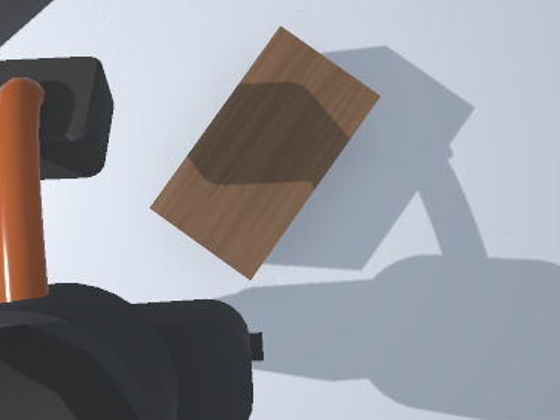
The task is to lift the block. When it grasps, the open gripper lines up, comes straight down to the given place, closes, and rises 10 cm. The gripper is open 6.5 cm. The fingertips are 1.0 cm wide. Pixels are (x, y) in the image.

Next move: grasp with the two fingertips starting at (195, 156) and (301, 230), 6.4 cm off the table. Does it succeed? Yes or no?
No
